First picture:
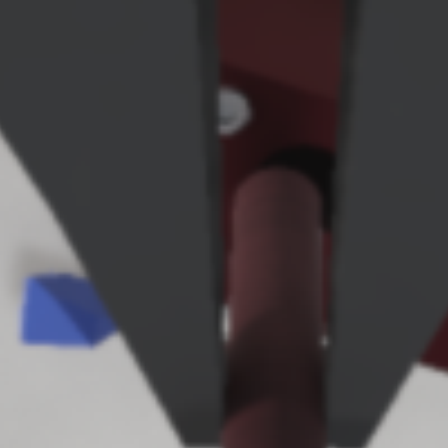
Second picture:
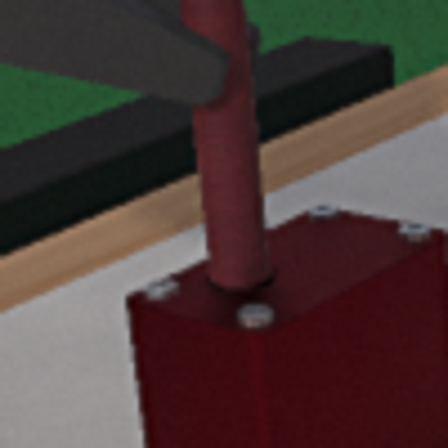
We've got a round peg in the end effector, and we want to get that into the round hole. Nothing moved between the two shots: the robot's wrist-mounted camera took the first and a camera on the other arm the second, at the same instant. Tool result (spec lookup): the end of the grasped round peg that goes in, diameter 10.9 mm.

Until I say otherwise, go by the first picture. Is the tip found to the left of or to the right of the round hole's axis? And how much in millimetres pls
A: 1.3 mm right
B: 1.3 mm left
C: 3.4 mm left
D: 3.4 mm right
C

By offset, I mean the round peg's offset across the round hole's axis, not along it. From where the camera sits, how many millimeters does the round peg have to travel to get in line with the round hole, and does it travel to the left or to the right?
3.4 mm, to the right
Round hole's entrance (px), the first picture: x=304, y=191
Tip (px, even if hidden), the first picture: x=277, y=198
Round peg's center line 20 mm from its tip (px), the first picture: x=276, y=288
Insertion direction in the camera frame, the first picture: [0.00, -0.63, 0.78]
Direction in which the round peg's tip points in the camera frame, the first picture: [0.00, -0.63, 0.78]
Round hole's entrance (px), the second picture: x=243, y=277
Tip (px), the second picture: x=241, y=283
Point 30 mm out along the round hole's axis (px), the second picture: x=227, y=118
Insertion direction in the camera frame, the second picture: [0.10, 0.95, 0.29]
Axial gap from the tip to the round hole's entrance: 0.1 mm
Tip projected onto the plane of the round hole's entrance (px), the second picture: x=241, y=284
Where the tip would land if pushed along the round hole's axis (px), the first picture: x=277, y=197
